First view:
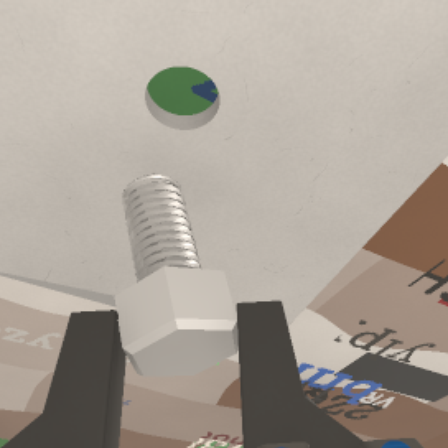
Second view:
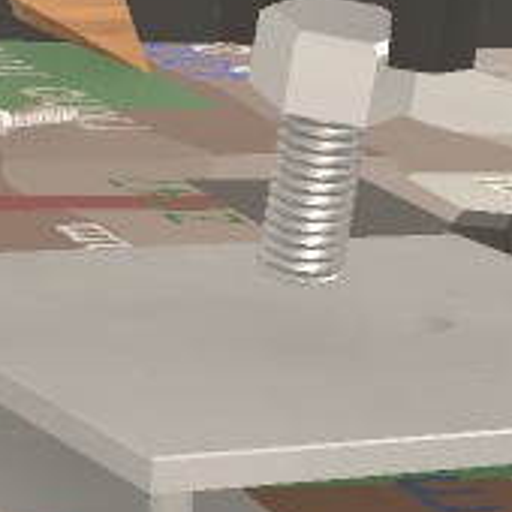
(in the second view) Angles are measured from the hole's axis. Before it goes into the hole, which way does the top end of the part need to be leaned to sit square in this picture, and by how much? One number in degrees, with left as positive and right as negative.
6°
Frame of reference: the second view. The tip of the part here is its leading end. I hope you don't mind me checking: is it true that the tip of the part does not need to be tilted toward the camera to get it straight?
No
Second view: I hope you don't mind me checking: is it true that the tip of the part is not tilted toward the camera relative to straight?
Yes
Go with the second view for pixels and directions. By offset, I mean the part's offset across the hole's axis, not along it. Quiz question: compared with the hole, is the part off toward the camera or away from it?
Toward it
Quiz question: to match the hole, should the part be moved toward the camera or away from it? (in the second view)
Away from it
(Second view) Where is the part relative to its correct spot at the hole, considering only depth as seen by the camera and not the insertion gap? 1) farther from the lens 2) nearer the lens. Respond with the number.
2
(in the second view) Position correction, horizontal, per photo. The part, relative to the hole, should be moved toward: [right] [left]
Right
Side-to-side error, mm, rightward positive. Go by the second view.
-14.8 mm
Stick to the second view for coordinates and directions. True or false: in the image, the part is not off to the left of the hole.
False
